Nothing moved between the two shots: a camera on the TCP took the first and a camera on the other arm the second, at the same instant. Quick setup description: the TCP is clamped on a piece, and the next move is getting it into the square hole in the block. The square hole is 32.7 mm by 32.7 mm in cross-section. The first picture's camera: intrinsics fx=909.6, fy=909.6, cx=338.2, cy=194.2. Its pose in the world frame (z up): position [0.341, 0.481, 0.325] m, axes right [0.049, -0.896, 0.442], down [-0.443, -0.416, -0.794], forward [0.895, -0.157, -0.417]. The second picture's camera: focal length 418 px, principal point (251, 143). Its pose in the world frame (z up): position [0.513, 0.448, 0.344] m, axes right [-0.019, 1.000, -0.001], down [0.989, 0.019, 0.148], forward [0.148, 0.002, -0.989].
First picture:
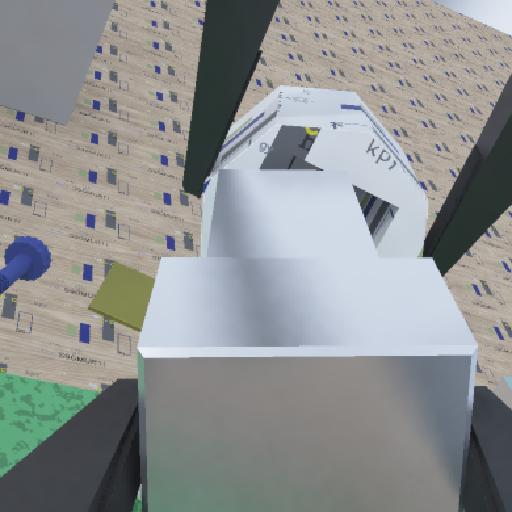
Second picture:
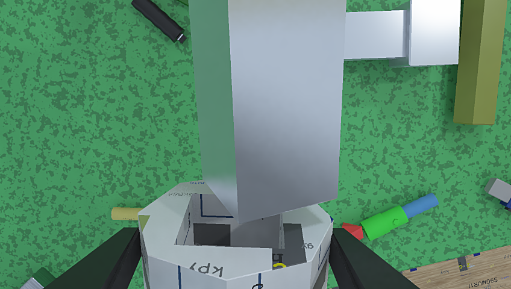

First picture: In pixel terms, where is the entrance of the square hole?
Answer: (317, 233)
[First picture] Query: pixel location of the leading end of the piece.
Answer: (282, 229)
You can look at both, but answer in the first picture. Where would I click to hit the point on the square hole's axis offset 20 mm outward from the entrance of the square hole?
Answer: (319, 257)
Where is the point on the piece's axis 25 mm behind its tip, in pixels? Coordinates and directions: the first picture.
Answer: (285, 264)
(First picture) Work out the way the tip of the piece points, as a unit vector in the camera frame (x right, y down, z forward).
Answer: [-0.09, -0.29, 0.95]
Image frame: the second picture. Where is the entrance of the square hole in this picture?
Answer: (233, 218)
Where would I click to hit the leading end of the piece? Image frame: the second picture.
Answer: (266, 189)
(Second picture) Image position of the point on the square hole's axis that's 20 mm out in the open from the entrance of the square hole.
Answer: (233, 162)
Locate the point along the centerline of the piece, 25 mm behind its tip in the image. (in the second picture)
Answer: (264, 115)
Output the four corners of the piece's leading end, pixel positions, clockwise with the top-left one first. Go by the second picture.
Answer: (205, 181), (285, 163), (334, 199), (240, 224)
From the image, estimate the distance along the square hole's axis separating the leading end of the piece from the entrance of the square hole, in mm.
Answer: 10.5
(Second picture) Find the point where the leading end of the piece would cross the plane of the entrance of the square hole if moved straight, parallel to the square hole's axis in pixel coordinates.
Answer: (265, 218)
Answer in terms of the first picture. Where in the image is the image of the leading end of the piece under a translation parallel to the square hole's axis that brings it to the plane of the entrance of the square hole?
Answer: (282, 217)
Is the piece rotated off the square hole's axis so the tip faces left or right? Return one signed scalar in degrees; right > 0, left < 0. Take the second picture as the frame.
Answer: 3
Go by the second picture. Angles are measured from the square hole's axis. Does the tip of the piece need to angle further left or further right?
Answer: Further left
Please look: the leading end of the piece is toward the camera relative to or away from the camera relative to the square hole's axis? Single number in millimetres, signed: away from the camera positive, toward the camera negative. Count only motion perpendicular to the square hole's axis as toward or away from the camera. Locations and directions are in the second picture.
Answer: 0.2
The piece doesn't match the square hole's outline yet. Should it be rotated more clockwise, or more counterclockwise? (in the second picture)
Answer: It should be rotated more clockwise.
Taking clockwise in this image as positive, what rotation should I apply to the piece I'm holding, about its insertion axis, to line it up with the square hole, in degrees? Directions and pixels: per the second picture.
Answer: +26°
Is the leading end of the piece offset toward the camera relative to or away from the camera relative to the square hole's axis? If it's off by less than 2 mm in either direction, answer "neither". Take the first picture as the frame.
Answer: Toward
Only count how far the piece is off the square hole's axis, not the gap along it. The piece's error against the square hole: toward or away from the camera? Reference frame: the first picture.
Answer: Toward
